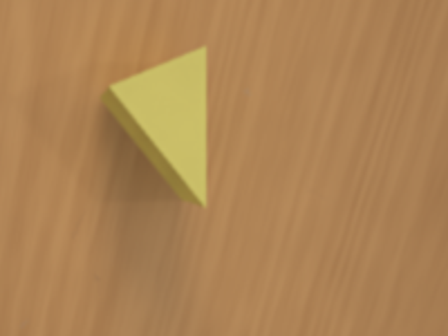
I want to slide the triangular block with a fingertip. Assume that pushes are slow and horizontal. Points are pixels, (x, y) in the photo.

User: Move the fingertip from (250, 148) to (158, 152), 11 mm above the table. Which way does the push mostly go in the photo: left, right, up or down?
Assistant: left

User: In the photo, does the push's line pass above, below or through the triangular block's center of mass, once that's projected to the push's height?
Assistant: Below it

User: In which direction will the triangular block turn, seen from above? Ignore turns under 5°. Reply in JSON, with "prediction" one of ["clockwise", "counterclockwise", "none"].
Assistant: {"prediction": "clockwise"}
